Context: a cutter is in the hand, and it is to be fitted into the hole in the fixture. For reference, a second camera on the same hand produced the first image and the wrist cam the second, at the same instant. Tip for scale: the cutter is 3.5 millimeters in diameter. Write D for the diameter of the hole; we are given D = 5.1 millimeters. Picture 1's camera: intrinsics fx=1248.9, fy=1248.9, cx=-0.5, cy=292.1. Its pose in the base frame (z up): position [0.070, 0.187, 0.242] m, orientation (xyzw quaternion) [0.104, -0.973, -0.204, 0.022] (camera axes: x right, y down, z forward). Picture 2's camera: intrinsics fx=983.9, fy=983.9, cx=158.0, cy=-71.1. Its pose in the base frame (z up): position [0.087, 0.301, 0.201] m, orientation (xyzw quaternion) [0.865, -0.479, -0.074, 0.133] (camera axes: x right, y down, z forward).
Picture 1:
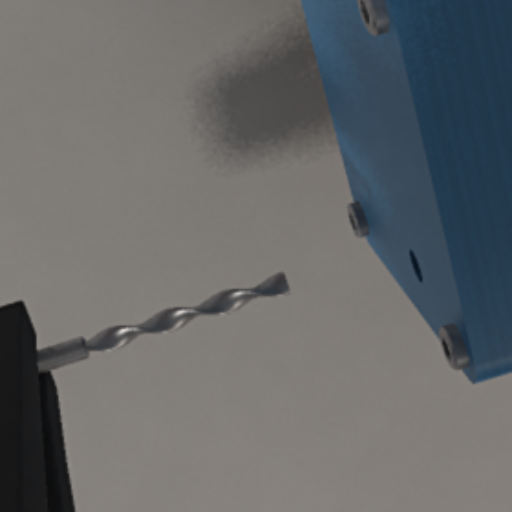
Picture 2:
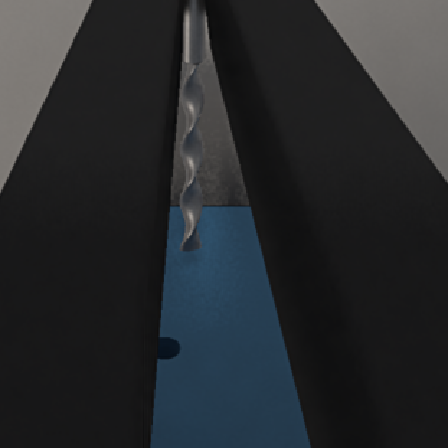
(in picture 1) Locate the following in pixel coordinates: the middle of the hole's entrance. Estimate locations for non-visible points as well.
(415, 266)

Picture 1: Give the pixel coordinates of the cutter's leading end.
(287, 282)

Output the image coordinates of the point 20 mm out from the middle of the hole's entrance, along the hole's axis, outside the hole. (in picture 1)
(283, 308)

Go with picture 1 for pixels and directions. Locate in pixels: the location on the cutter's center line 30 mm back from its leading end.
(93, 344)

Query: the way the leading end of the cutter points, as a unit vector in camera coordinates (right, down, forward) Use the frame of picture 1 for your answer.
[0.94, -0.31, -0.14]

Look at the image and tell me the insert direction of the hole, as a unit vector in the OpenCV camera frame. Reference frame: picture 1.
[0.94, -0.31, -0.14]

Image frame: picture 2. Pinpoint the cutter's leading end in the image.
(190, 247)

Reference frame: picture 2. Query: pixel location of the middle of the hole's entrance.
(164, 348)

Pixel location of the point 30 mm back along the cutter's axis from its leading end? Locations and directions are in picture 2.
(192, 66)

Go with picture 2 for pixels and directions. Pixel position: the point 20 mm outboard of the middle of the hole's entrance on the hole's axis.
(164, 238)

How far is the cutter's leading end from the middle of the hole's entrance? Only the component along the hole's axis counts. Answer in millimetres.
18.4 mm

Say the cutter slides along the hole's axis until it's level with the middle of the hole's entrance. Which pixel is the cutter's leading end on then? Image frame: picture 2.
(189, 348)

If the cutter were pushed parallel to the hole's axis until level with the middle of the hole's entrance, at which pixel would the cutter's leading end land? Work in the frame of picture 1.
(410, 242)

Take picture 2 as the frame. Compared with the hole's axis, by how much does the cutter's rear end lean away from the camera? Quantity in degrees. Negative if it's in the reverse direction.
0

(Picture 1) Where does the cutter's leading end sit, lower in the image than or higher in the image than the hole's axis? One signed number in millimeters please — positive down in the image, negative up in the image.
-3.4

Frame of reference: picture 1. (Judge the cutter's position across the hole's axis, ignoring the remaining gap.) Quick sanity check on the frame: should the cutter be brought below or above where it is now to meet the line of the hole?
Below
